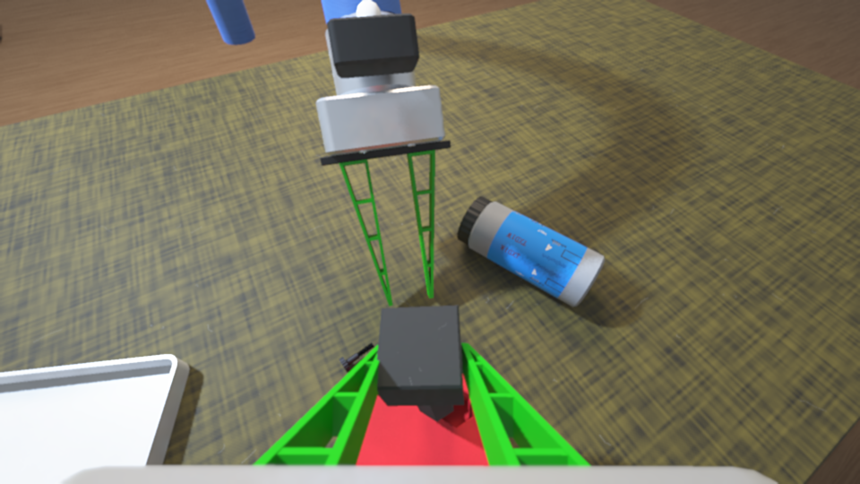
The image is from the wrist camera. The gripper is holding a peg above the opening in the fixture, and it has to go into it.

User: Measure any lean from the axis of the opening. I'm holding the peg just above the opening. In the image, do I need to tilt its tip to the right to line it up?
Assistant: No

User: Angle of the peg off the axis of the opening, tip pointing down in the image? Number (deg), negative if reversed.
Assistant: +1
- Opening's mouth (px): (455, 405)
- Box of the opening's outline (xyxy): [438, 386, 472, 426]
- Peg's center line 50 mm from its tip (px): (429, 377)
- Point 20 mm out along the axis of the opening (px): (457, 399)

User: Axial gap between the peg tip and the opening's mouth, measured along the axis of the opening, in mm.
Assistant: Unclear when looking along the axis: roughly 3 to 29 mm. A side view would settle it.
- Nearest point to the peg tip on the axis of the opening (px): (456, 402)
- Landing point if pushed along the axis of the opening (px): (435, 404)
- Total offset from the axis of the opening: 12.7 mm
